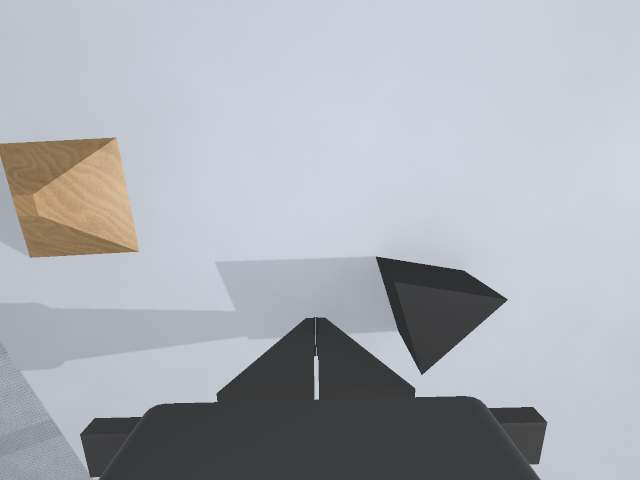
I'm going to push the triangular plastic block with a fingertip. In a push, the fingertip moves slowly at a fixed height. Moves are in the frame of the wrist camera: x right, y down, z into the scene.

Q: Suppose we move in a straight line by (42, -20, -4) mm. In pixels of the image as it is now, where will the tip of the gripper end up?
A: (409, 284)

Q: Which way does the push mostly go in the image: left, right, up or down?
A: right

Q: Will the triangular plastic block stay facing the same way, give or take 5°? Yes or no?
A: No
